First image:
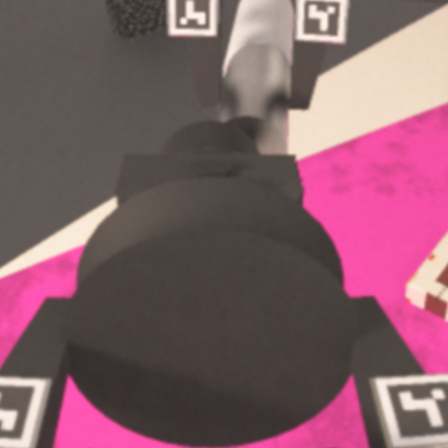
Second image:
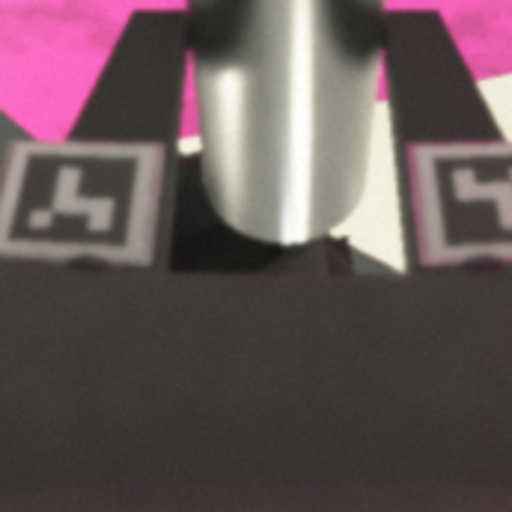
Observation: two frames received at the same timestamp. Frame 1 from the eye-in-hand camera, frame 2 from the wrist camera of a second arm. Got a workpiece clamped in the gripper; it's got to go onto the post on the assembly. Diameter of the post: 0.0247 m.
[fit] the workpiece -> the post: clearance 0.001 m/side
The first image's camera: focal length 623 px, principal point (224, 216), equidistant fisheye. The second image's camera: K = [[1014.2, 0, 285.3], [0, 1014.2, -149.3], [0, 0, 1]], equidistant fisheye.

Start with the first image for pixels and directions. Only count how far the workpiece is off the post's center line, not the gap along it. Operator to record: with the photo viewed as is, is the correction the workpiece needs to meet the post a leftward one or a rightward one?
Rightward
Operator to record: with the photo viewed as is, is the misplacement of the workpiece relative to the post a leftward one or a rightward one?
Leftward
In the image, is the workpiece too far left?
Yes
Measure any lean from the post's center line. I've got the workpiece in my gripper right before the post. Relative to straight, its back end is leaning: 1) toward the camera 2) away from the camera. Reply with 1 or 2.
1
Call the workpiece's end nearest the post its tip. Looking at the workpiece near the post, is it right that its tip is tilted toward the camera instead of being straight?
No
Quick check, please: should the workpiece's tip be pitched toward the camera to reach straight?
Yes
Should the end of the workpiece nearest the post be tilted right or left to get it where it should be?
right
